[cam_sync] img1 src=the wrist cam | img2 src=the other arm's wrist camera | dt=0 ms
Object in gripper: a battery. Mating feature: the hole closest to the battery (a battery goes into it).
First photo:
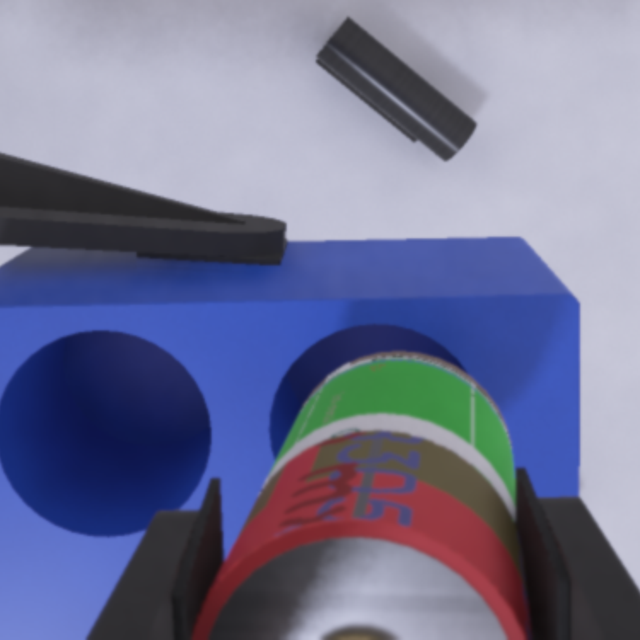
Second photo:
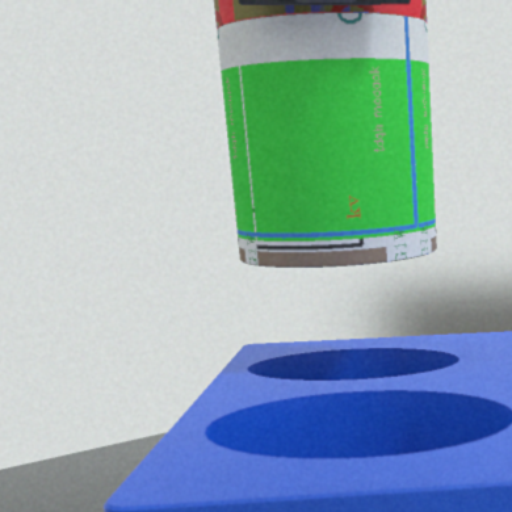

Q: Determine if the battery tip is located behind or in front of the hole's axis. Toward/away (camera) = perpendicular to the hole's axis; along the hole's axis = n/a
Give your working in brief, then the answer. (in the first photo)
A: The first photo: tip at (400, 459), hole at (376, 428)
The second photo: tip at (339, 254), hole at (354, 362)
Let g be the gap along the axis, d the offset away from the first photo's camera, and s the offset to the right in the first photo
s ≈ 3.4 mm
In the first photo it looks 4.7 mm out along the axis: 0.34 g + 0.94 d - 0.03 s = 4.7
In the second photo it looks 18.3 mm out along the axis: 0.99 g + 0.01 d + 0.15 s = 18.3
Solving: g = 18.0 mm, d = -1.4 mm
Answer: In front

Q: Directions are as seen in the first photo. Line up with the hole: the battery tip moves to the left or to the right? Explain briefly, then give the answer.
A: Tip at (400, 459), hole at (376, 428)
Gap along the axis ≈ 18.0 mm
Pushed straight in, it lands at (396, 418)
Its miss has a component of 20.7 px to the right
Scale that way ≈ 6.07 px/mm
Offset = 20.7 / 6.07 = 3.4 mm
Answer: Left

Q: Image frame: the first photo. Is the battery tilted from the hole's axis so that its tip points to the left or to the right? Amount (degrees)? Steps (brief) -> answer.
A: Tip at (400, 459)
30 mm back along its center line: (384, 546)
If it were straight, that would be at (411, 552)
The difference has a component of 25.8 px to the left
At about 8.27 px/mm, that's 25.8 / 8.27 = 3.1 mm
Its tail end leans asin(3.1 / 30) = 6° that way, so its tip points to the right
Answer: 6° right

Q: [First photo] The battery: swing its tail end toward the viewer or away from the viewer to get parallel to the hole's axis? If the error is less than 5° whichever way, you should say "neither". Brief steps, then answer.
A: If it were straight, the battery would be seen about 21° from end-on
It's seen about 20° from end-on
Its tail end leans 21 - 20 = 1° toward the viewer, so its tip points away from the viewer
Answer: neither
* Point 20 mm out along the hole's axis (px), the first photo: (379, 475)
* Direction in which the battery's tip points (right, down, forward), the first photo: [0.08, -0.10, 0.99]
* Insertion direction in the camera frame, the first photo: [-0.02, -0.12, 0.99]
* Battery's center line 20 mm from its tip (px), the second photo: (330, 132)
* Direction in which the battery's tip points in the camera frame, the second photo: [0.04, 0.97, 0.25]
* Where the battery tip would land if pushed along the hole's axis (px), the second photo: (344, 360)

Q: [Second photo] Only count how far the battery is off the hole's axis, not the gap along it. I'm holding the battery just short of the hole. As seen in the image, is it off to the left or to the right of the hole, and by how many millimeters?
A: To the left, 1.6 mm

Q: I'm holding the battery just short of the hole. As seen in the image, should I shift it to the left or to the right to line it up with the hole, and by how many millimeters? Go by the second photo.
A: To the right, 1.6 mm

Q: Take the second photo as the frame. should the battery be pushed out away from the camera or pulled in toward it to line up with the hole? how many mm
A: pulled in toward the camera, 3.3 mm

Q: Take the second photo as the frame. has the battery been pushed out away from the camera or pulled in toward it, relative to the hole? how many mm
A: pushed out away from the camera, 3.3 mm
